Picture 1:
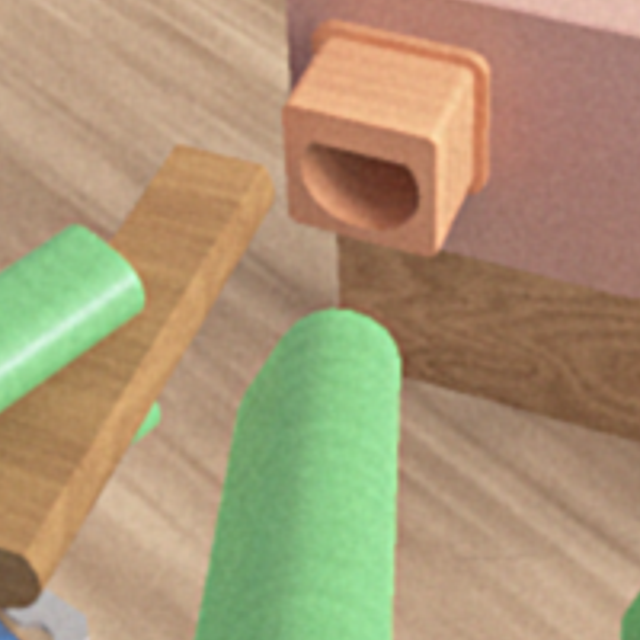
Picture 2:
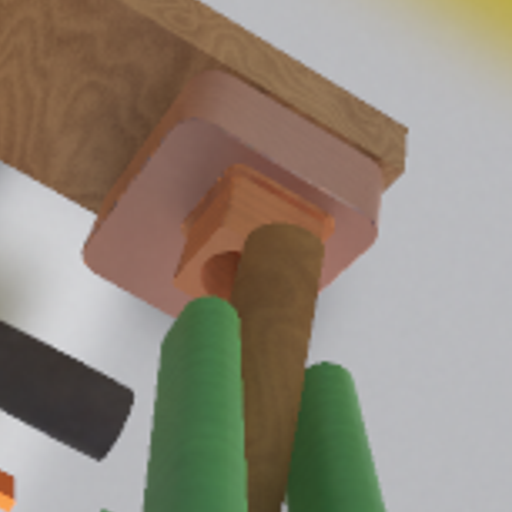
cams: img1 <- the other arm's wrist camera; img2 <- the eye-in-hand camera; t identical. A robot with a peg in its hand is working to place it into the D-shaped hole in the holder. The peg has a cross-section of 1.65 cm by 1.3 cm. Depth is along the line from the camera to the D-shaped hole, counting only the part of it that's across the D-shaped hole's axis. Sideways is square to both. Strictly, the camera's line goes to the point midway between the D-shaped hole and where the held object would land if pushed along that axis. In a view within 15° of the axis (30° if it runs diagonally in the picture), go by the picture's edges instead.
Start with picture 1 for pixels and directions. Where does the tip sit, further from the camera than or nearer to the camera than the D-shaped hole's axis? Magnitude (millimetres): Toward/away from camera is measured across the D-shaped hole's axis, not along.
further, 8.0 mm
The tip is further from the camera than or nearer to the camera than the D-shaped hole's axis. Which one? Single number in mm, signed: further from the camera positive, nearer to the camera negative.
8.0
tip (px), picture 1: (222, 177)
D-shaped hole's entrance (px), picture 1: (360, 181)
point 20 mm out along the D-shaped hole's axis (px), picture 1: (307, 278)
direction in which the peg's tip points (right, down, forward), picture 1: [0.35, -0.56, 0.75]
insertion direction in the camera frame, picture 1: [0.35, -0.56, 0.75]
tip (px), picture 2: (285, 254)
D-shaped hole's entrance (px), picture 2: (242, 282)
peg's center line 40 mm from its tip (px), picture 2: (247, 434)
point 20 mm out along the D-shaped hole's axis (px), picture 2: (222, 358)
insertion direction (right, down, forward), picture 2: [0.23, -0.58, 0.78]
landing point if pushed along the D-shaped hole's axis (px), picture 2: (290, 233)
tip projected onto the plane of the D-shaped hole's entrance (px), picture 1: (238, 152)
